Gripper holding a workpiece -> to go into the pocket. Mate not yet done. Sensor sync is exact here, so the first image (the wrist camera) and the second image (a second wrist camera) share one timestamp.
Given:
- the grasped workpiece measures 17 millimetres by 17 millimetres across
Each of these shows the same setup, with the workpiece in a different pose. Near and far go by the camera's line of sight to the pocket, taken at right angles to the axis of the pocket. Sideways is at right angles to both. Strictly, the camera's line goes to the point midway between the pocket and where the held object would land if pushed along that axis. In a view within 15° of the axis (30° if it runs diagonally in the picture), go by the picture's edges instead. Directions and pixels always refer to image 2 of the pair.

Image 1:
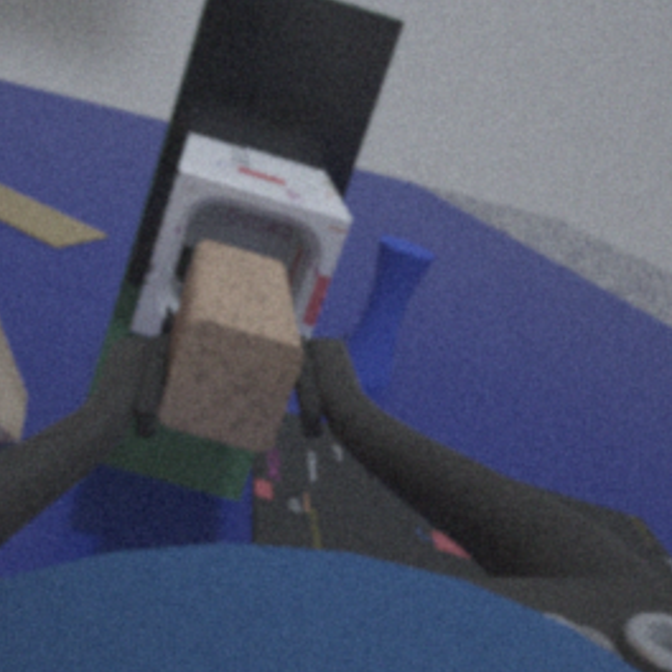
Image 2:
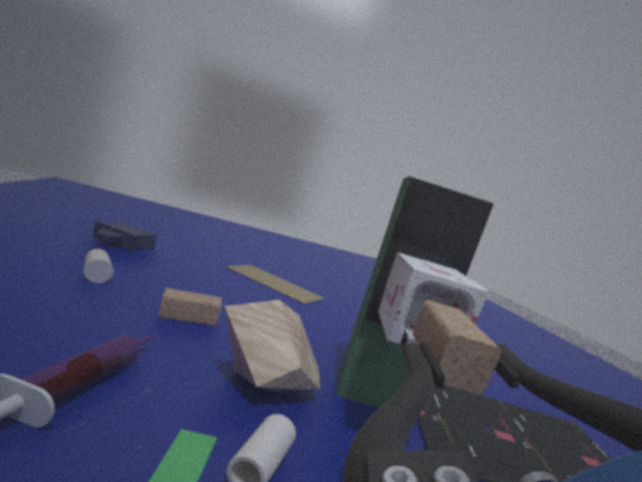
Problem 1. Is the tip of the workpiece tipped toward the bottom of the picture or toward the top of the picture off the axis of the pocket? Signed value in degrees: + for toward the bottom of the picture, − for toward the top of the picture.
0
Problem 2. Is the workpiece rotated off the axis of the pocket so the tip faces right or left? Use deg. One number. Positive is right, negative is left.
0
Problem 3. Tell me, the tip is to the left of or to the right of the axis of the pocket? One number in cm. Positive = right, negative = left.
-0.2
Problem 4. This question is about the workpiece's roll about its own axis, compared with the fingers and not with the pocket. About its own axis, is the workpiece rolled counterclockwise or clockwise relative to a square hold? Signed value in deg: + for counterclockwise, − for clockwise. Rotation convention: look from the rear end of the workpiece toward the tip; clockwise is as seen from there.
-17
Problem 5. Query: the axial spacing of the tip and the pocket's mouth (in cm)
0.6

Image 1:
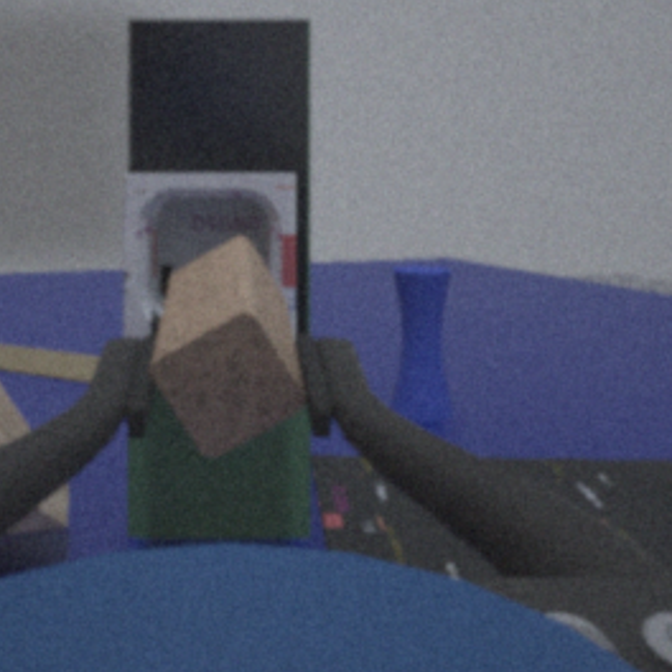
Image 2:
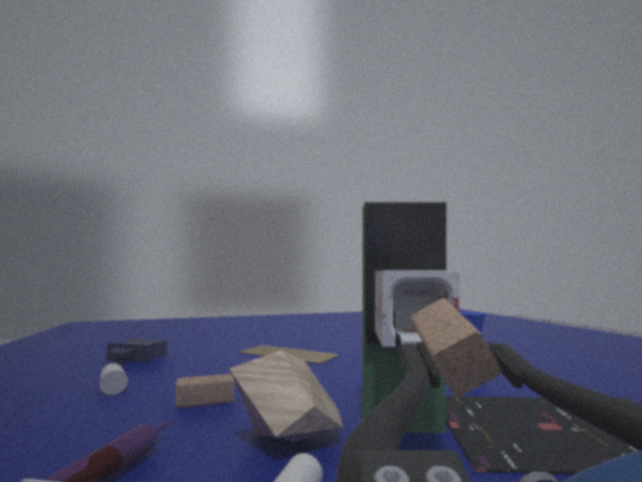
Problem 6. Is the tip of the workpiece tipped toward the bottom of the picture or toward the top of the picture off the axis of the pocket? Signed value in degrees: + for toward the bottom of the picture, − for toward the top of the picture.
-12
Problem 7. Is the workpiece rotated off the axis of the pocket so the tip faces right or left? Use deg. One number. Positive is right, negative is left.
-1
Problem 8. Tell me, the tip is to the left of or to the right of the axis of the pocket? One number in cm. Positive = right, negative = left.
+0.4
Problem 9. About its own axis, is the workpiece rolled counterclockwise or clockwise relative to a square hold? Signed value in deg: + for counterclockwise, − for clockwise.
+31
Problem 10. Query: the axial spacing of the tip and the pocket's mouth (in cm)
1.1

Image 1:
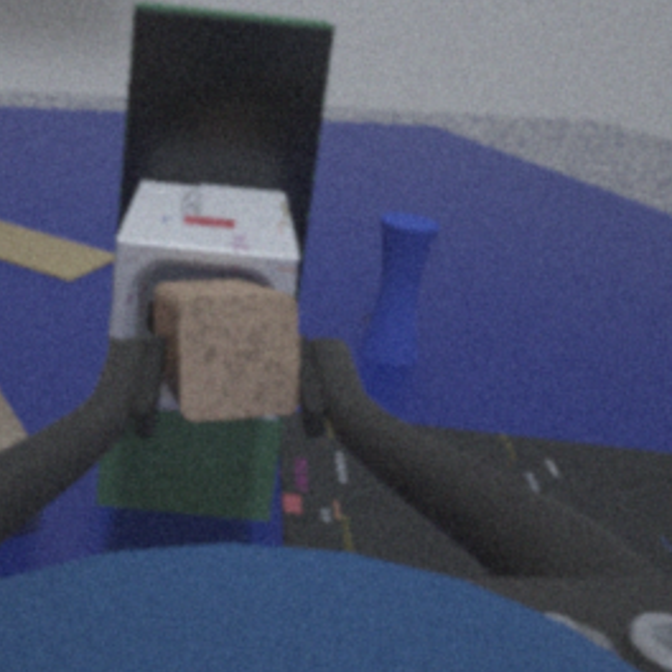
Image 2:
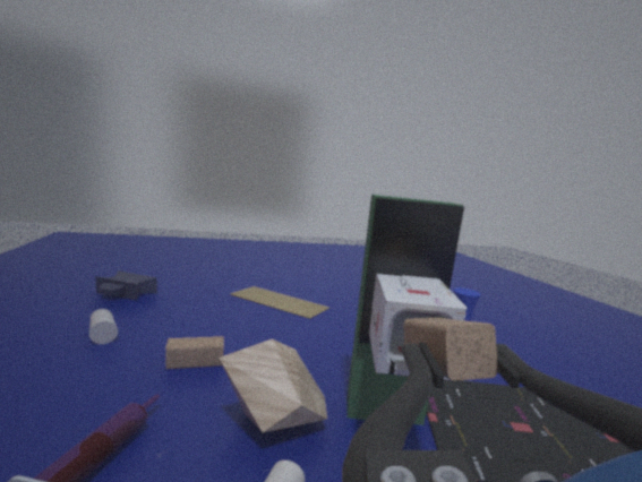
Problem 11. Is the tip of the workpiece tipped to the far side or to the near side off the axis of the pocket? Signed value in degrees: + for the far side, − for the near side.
+12
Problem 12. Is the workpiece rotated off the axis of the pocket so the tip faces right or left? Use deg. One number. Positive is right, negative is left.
-18
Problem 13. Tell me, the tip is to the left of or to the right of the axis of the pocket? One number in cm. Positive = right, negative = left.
+0.2
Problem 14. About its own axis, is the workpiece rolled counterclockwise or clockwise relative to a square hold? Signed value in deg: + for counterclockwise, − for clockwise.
+2
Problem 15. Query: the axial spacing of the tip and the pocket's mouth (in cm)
0.4

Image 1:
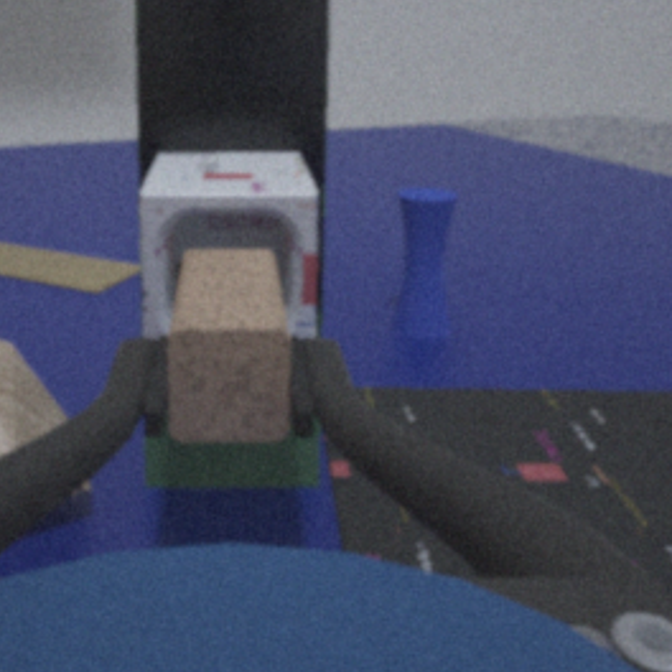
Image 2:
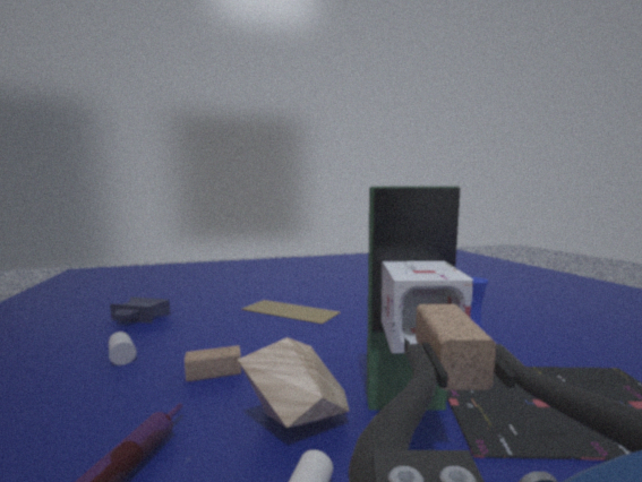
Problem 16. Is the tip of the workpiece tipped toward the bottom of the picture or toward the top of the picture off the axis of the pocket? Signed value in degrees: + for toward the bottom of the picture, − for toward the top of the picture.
0
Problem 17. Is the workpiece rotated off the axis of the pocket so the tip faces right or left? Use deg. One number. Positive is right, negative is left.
0
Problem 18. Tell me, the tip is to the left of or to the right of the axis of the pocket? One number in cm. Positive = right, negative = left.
0.0
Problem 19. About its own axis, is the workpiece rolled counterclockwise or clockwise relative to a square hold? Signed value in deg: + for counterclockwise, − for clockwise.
0
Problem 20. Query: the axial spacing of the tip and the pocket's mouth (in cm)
0.8

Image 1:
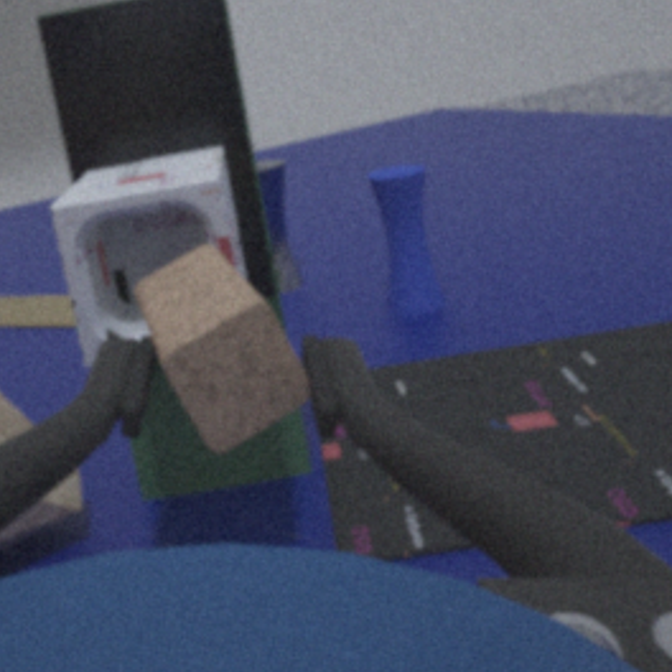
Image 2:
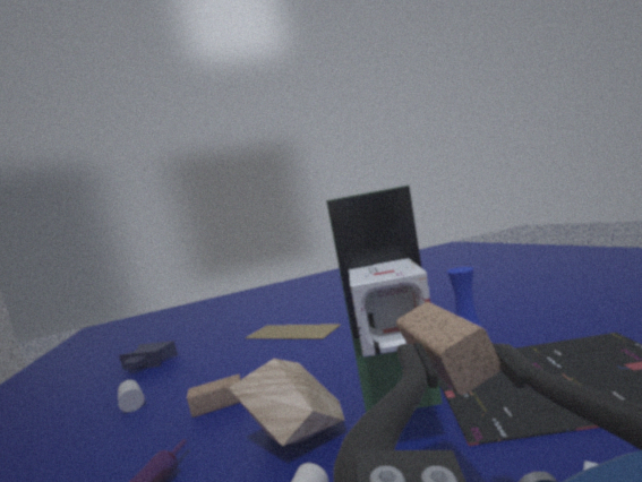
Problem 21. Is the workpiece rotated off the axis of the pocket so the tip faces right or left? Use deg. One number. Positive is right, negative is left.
-12
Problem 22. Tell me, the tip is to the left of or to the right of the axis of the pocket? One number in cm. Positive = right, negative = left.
+0.7
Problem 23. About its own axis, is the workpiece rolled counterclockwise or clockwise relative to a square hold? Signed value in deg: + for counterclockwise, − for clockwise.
+28
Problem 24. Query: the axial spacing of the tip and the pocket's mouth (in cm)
1.3
